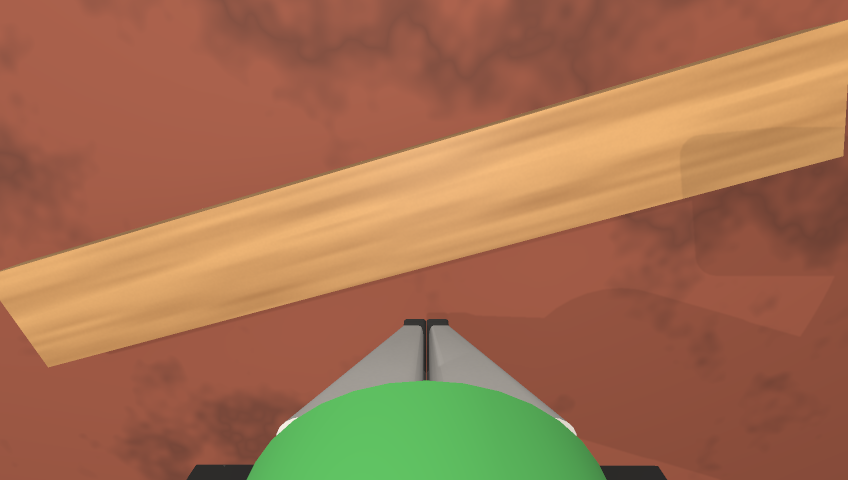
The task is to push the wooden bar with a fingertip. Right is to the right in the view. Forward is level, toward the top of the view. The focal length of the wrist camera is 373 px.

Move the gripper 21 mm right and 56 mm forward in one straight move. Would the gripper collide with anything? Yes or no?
Yes

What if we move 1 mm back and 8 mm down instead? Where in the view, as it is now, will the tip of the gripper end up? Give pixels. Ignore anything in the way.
[426, 320]

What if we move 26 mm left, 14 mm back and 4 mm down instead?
[353, 355]

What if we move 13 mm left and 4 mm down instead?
[388, 322]
